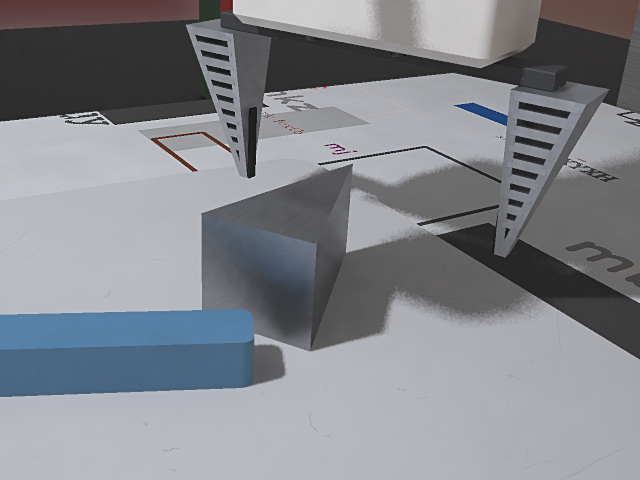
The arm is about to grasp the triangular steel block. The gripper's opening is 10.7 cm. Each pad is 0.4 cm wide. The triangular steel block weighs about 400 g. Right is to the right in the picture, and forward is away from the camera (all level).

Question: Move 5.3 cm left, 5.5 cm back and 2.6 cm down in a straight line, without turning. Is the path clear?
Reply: No.
